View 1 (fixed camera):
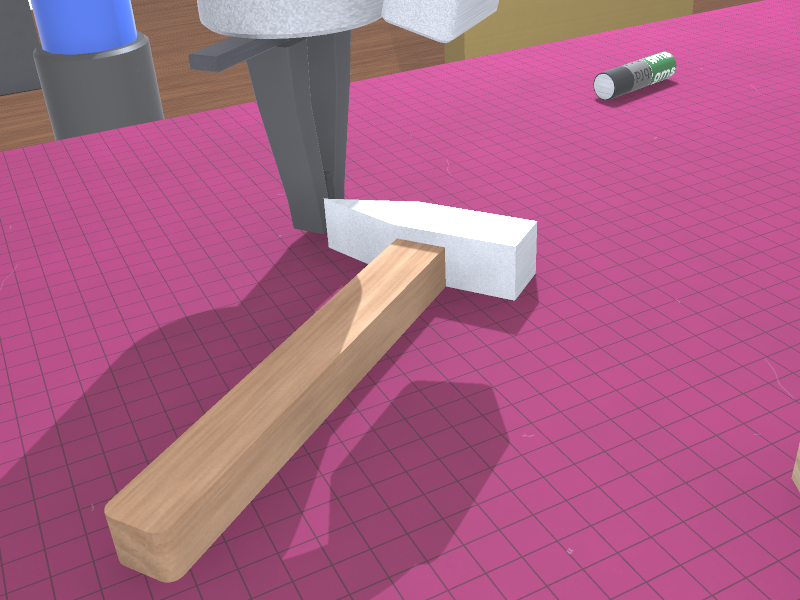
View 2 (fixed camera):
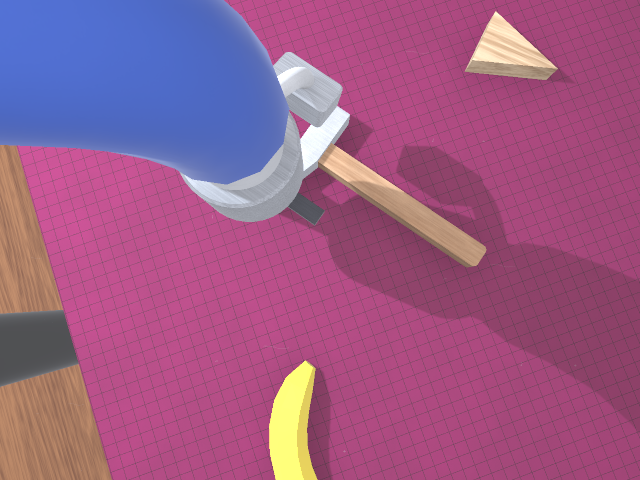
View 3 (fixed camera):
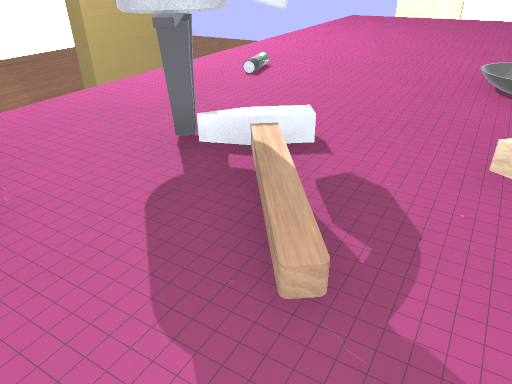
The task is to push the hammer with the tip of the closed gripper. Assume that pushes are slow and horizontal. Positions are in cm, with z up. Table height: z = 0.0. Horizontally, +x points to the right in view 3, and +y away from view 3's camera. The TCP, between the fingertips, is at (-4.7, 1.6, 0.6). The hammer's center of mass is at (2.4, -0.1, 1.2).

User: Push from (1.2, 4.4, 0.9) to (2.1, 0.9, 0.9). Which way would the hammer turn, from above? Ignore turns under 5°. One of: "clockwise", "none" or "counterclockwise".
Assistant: none
